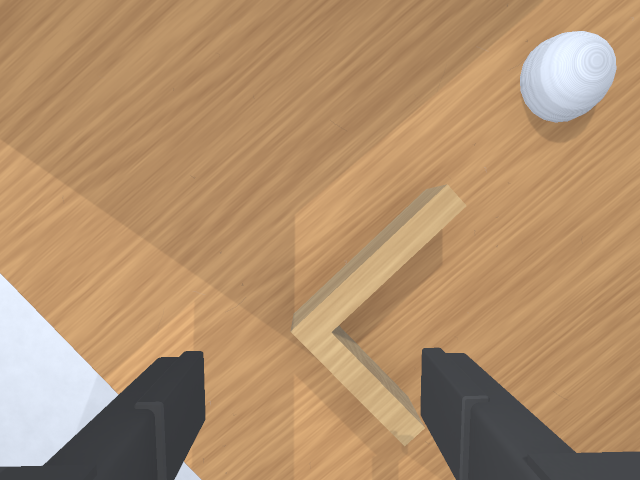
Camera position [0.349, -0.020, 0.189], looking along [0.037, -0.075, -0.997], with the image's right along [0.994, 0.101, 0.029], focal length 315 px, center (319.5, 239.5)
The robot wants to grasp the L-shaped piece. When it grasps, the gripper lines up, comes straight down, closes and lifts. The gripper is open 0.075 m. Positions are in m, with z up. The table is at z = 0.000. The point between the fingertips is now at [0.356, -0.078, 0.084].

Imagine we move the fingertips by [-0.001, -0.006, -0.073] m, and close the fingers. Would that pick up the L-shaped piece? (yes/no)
yes

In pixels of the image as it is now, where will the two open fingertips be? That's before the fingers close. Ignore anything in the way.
[244, 327] and [373, 326]

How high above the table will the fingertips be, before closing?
0.011 m
